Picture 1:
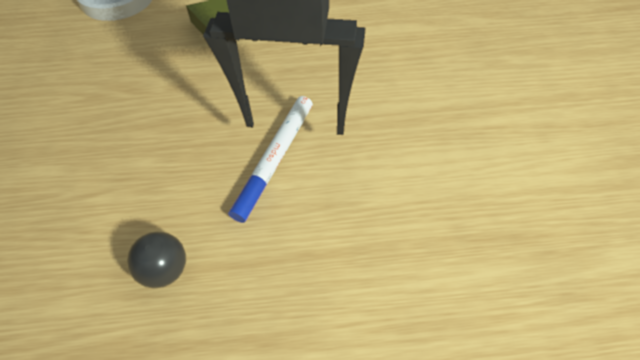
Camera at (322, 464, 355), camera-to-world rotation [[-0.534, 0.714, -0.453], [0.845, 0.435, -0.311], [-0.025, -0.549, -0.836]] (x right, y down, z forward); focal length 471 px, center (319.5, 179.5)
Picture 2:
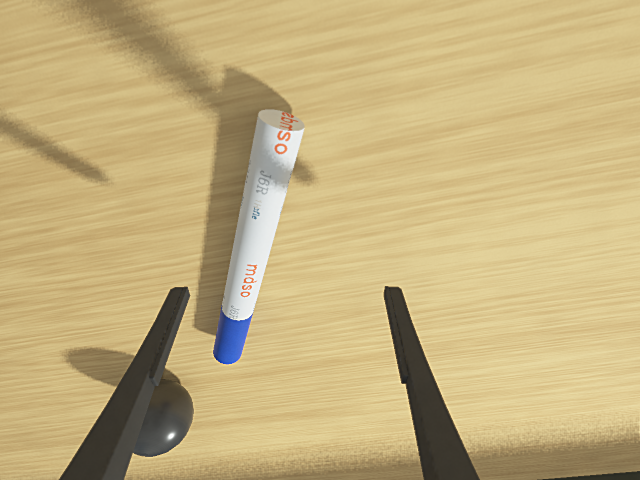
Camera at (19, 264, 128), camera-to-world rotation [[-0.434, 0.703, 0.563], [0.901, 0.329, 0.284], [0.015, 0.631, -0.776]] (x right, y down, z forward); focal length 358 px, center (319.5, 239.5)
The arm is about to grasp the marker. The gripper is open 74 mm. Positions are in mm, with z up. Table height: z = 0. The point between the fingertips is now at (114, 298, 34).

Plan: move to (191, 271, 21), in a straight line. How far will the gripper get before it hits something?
All the way
